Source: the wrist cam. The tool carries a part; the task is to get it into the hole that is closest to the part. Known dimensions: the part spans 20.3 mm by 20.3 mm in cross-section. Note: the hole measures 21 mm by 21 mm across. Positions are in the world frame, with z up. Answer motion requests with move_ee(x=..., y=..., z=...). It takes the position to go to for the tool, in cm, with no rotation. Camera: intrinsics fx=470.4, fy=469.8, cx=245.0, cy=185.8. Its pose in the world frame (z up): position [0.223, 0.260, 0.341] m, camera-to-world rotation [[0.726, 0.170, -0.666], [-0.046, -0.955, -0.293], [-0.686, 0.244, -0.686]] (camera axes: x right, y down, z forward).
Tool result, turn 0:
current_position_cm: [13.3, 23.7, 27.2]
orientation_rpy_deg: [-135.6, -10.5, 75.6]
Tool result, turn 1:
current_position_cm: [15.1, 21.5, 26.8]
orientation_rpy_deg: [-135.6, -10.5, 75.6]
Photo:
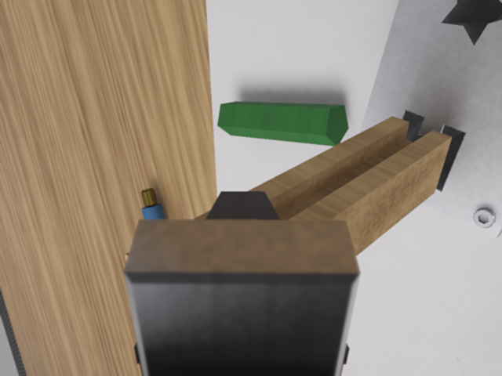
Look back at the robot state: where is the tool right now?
[15.1, 21.5, 26.8]

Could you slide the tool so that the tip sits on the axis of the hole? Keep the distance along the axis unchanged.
move_ee(x=15.1, y=21.5, z=26.8)

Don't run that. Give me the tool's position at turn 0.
[13.3, 23.7, 27.2]
